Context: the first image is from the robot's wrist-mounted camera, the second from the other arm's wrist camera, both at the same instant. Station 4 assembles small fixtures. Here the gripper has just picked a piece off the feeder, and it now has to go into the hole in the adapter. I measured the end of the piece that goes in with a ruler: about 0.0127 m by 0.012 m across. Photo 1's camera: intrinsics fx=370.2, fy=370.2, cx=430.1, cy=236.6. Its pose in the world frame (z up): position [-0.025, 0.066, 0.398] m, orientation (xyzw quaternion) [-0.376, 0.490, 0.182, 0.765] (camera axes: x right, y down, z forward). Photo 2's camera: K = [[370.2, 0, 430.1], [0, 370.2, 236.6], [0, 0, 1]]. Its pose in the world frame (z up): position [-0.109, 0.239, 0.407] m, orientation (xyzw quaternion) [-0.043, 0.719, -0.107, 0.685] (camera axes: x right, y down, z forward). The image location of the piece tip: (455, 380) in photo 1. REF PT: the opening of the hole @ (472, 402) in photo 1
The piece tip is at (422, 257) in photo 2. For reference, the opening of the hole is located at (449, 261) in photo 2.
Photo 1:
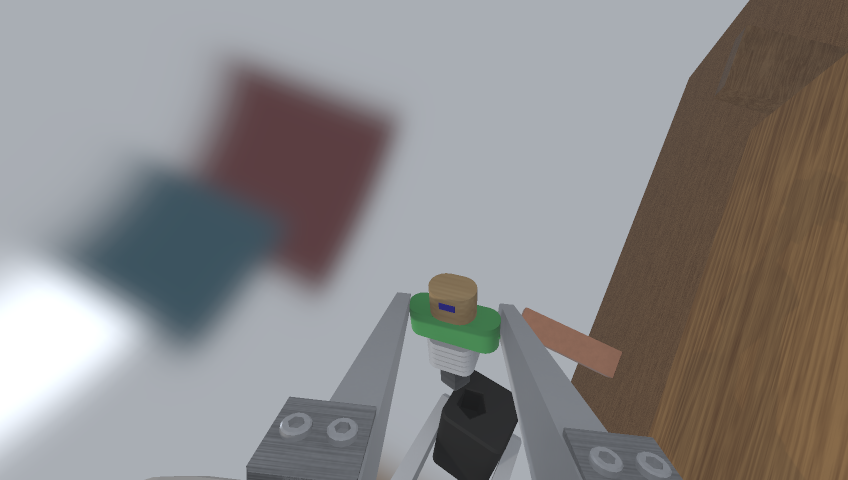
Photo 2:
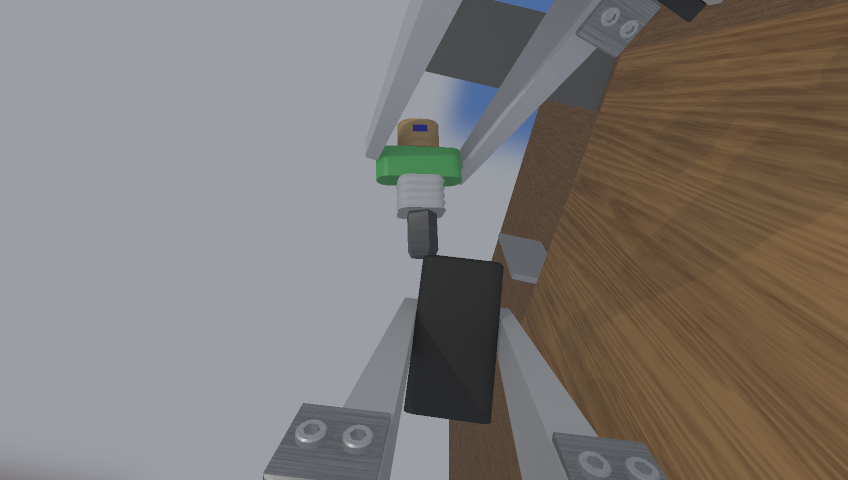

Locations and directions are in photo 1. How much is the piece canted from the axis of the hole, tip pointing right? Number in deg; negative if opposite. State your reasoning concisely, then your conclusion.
Tip at (455, 380)
50 mm back along its center line: (453, 302)
If it were straight, that would be at (471, 312)
The difference has a component of 20.8 px left
At about 2.73 px/mm, that's 20.8 / 2.73 = 7.6 mm
Its tail end leans asin(7.6 / 50) = 9° that way, so its tip points right
So: 9
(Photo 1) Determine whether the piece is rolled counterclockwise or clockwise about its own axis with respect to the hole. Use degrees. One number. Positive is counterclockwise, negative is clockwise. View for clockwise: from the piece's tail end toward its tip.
10
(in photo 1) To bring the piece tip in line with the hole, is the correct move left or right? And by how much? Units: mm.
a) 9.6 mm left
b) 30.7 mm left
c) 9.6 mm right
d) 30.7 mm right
c
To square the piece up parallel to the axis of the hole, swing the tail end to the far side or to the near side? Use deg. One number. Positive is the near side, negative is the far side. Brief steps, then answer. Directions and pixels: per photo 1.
Tip at (455, 380)
50 mm back along its center line: (453, 302)
If it were straight, that would be at (471, 312)
The difference has a component of 5.9 px to the far side
At about 2.14 px/mm, that's 5.9 / 2.14 = 2.8 mm
Its tail end leans asin(2.8 / 50) = 3° that way, so its tip points to the near side
So: 3
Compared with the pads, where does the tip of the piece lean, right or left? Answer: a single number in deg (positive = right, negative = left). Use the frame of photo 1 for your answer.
8
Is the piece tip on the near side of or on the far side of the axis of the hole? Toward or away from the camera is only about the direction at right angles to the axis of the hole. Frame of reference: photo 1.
far side
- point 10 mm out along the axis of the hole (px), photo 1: (475, 391)
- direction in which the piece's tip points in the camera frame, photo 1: [0.06, 0.81, 0.58]
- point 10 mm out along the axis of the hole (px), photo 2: (452, 236)
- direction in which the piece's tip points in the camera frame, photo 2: [0.04, 0.97, -0.22]
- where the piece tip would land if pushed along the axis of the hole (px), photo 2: (422, 259)
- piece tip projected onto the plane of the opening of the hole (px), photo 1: (455, 381)
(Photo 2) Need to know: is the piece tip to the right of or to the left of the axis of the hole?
left
